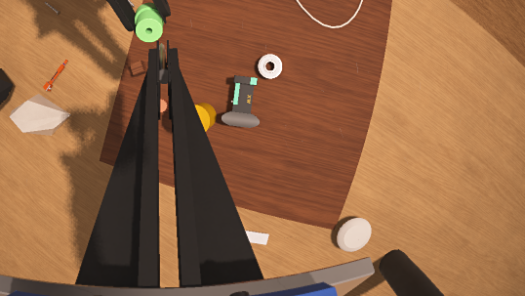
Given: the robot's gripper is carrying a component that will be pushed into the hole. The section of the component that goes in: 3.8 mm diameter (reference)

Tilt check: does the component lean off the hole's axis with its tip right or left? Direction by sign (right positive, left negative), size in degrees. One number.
-1

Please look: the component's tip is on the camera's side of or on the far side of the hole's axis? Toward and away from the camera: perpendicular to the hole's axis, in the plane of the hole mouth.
Camera's side

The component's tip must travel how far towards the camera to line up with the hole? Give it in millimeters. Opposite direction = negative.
-2.4

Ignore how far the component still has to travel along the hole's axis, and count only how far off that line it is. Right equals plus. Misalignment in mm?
7.7 mm

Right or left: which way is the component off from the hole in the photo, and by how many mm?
Right, 7.7 mm

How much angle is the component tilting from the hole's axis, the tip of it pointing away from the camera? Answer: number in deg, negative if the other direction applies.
5

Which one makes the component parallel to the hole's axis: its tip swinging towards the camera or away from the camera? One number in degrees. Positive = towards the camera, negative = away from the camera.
5
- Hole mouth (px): (149, 30)
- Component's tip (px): (161, 43)
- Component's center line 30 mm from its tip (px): (163, 67)
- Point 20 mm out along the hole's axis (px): (148, 46)
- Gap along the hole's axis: 20.9 mm
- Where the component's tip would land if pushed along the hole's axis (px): (160, 27)
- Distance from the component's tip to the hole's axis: 8.1 mm
